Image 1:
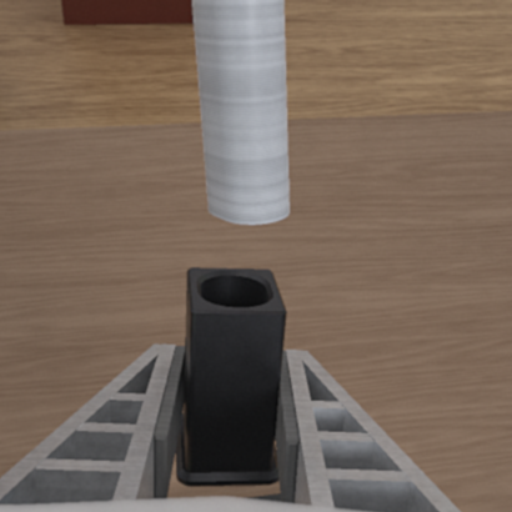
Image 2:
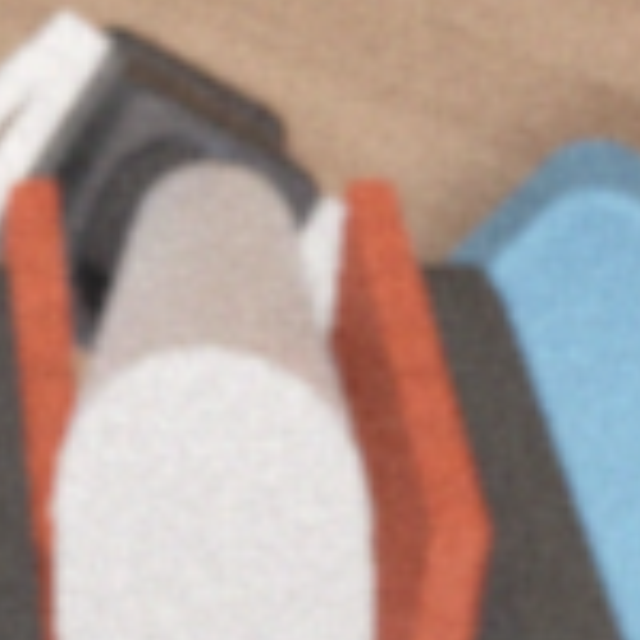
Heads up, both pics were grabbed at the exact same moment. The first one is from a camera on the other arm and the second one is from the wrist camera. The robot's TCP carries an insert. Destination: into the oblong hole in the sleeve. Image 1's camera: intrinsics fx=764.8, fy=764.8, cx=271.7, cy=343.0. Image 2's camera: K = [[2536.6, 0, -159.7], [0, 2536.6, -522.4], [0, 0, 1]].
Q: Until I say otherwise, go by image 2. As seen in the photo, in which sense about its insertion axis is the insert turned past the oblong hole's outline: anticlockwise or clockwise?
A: anticlockwise
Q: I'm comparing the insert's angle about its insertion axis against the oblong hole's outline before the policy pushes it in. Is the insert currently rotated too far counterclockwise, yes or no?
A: Yes.
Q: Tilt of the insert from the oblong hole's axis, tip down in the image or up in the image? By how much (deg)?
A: down, 3 degrees
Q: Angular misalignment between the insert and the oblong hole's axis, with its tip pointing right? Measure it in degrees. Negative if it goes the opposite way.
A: 6
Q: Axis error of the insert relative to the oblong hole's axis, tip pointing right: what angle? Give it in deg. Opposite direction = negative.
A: 6
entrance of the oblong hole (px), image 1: (234, 288)
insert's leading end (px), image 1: (248, 210)
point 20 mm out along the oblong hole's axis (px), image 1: (241, 162)
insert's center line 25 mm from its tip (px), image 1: (239, 35)
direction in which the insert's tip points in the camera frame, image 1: [0.04, 0.89, 0.46]
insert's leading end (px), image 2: (216, 276)
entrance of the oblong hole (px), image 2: (170, 248)
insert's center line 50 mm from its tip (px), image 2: (214, 415)
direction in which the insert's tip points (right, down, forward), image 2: [0.15, 0.18, 0.97]
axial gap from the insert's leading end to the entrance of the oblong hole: 12.3 mm
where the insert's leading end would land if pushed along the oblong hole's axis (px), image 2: (198, 244)
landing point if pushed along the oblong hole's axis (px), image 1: (243, 285)
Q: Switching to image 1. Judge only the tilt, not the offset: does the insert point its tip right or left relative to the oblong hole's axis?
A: right
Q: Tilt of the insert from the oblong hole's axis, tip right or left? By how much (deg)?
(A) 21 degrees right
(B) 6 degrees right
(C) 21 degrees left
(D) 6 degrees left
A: B
